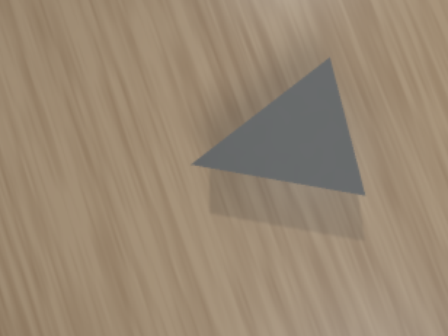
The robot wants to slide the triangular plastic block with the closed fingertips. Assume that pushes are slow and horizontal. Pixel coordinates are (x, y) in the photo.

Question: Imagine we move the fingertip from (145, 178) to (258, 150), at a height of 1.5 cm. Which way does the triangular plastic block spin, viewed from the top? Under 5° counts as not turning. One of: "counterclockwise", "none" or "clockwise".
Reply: none
